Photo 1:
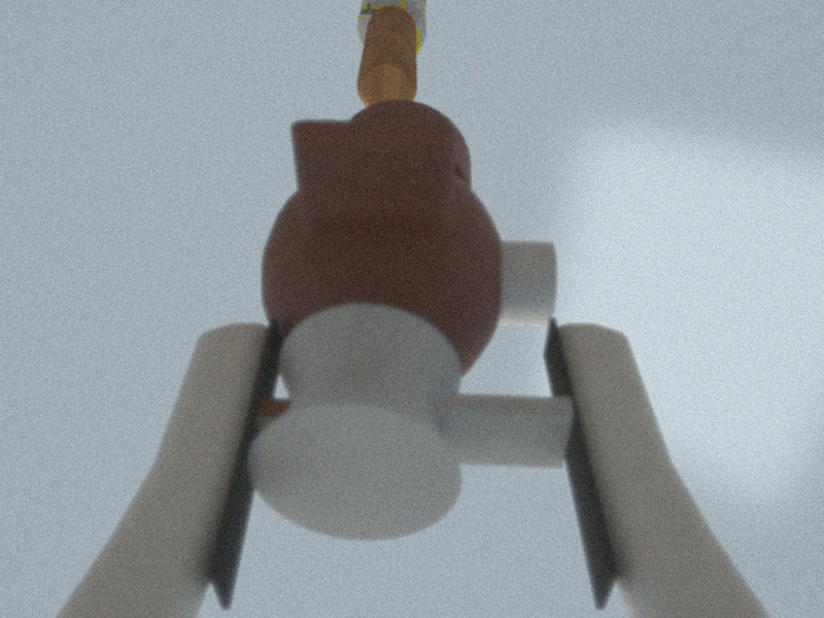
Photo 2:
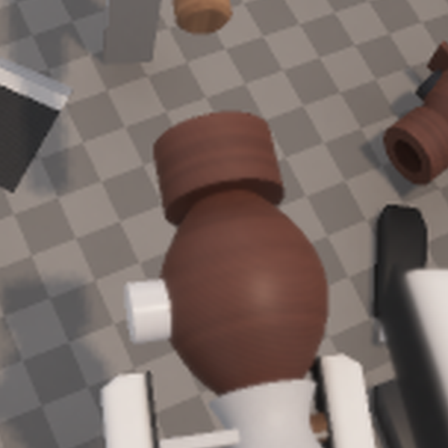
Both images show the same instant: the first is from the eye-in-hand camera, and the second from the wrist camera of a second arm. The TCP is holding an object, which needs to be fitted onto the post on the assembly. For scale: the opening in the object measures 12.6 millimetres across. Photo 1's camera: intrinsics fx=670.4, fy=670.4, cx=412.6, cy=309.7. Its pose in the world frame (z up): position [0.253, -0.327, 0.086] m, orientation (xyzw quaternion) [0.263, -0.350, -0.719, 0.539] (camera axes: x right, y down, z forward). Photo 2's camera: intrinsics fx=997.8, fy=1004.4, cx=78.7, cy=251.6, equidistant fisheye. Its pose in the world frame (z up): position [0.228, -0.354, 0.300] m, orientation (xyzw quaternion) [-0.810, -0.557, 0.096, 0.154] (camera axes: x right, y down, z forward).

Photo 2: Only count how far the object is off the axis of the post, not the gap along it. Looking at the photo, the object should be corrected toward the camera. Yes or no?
No

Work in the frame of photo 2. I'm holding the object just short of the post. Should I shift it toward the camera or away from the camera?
I should shift it away from the camera.

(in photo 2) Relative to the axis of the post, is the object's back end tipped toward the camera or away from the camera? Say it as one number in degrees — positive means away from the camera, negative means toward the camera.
0.8

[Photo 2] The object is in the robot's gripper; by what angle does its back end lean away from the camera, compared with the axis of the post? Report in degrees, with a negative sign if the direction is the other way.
0.8

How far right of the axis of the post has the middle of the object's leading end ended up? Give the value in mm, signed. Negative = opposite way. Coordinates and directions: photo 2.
-3

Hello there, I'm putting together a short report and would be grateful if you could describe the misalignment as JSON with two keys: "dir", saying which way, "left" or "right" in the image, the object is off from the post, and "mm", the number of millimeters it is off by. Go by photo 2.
{"dir": "left", "mm": 3}

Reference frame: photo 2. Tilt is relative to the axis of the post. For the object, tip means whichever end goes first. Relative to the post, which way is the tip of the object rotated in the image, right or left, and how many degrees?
Left, 2.9 degrees

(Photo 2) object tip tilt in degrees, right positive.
-2.9
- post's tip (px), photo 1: (386, 88)
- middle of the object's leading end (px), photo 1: (401, 167)
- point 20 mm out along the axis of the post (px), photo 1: (383, 131)
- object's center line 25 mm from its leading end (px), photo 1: (388, 251)
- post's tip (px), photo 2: (204, 22)
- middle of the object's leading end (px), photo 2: (211, 140)
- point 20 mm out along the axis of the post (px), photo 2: (219, 108)
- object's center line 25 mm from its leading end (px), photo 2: (237, 265)
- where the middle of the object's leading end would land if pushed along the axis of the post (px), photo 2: (191, 15)
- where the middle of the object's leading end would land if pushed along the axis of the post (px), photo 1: (403, 102)

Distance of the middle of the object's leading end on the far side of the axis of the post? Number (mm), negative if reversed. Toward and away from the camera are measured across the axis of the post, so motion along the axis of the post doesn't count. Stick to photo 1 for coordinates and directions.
2

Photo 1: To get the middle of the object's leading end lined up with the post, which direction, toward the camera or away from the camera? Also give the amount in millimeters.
2 mm toward
